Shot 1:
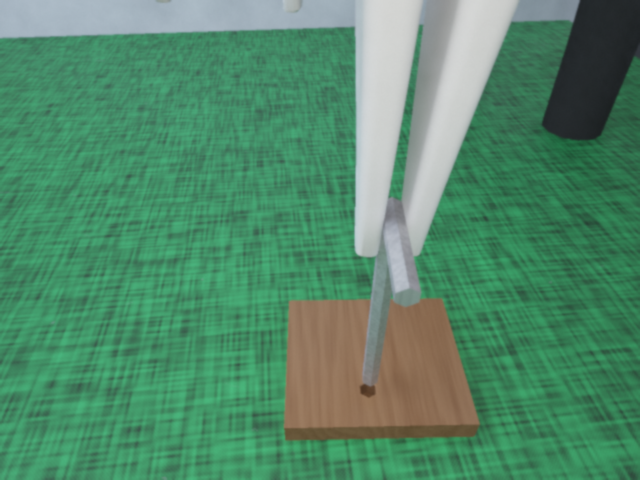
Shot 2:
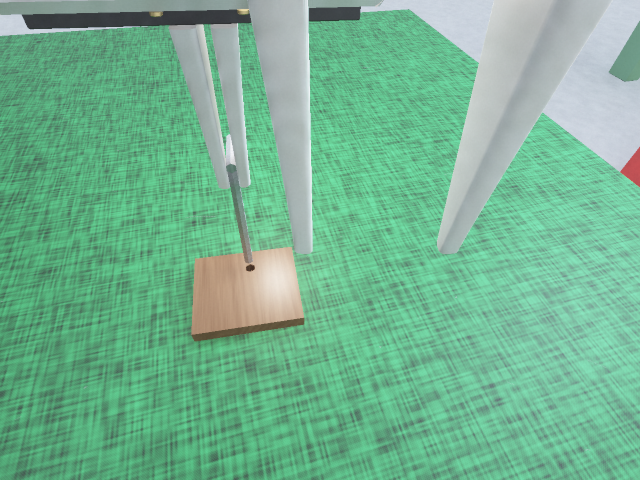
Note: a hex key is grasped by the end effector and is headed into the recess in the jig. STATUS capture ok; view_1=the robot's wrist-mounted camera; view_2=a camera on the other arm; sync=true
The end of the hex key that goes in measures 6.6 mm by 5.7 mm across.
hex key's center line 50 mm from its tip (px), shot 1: (381, 296)
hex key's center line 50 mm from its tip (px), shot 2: (239, 209)
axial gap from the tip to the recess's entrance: 8.0 mm
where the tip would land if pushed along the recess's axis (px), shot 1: (368, 390)

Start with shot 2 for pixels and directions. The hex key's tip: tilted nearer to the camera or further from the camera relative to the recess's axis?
nearer

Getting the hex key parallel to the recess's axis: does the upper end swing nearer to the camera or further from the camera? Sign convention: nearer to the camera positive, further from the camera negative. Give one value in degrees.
+2
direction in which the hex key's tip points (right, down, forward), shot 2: [-0.02, 0.69, 0.72]
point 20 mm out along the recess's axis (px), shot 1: (371, 360)
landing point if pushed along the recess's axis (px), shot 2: (250, 267)
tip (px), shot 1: (369, 379)
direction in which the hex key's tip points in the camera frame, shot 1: [0.00, 0.74, 0.68]
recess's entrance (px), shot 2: (250, 267)
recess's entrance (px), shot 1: (368, 389)
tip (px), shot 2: (248, 260)

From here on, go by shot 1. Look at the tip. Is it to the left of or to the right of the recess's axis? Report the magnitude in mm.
right, 0.1 mm
